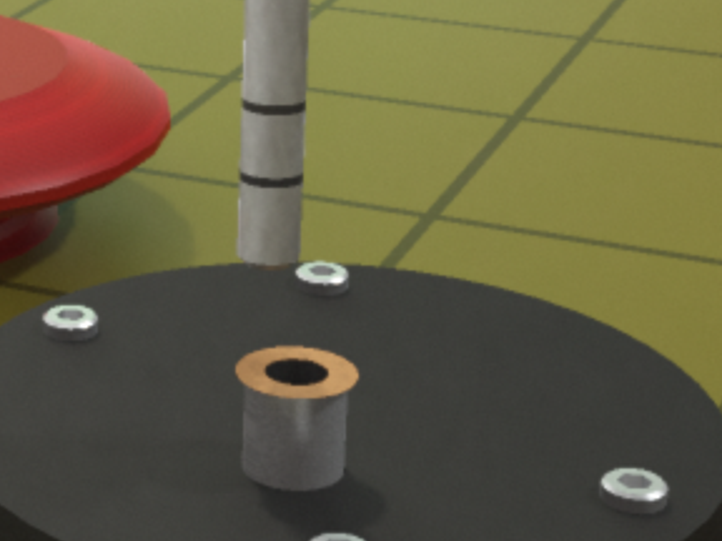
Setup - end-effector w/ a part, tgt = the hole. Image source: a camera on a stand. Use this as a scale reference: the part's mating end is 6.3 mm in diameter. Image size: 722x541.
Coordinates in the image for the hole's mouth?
(296, 372)
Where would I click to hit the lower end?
(268, 263)
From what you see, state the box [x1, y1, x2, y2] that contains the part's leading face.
[246, 256, 289, 271]
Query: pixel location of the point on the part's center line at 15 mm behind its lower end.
(273, 121)
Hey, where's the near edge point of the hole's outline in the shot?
(296, 385)
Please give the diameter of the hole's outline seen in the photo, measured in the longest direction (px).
65
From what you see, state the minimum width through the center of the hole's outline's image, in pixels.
27
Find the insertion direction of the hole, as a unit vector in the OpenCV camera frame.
[0.01, 0.95, 0.31]
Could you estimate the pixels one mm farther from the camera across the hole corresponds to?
4.1
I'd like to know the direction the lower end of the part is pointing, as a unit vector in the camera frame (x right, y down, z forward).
[0.00, 0.97, 0.25]
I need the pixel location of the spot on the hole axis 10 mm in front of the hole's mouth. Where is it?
(300, 281)
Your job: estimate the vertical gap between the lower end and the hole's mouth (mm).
11
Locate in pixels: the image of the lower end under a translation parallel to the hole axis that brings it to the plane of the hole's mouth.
(264, 360)
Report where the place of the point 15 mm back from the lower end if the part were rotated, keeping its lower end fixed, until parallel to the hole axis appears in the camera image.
(273, 124)
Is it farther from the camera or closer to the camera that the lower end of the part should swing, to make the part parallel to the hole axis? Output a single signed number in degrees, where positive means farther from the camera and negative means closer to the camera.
+3.4
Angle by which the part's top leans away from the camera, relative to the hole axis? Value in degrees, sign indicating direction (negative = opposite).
+3.4
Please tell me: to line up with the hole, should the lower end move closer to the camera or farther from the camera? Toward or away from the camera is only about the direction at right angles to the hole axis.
closer
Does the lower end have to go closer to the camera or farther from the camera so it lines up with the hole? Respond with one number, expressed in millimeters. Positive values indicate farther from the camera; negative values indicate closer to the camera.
-3
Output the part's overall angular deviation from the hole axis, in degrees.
3.4
